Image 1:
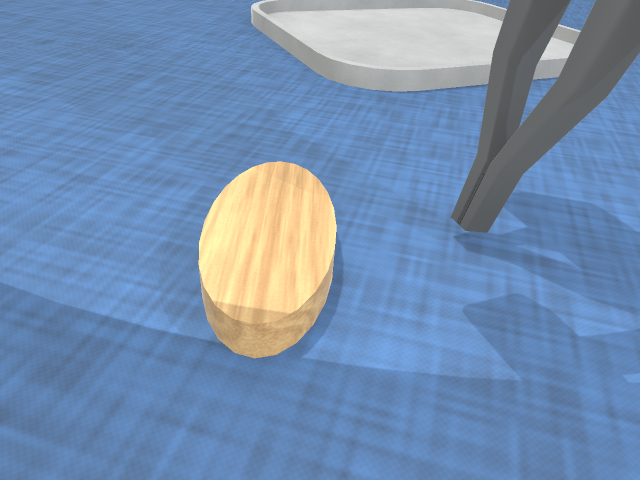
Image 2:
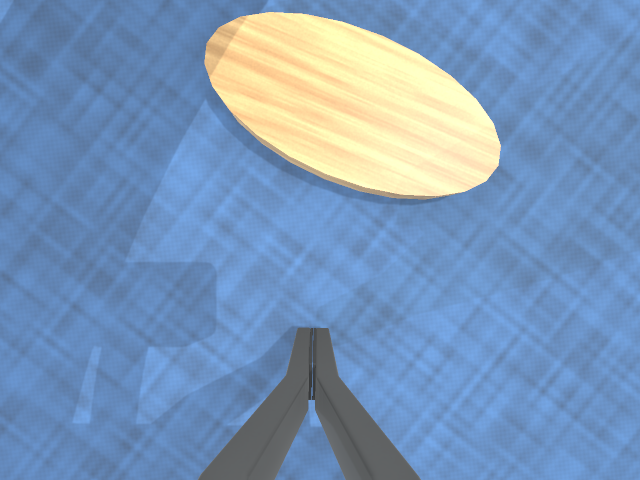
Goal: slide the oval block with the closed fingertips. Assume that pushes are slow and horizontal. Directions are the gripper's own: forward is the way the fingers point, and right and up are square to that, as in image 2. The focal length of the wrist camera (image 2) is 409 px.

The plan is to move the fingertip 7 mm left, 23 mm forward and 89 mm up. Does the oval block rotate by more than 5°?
Yes.

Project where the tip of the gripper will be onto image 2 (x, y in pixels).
[296, 69]

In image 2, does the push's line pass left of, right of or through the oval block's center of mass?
Left of it
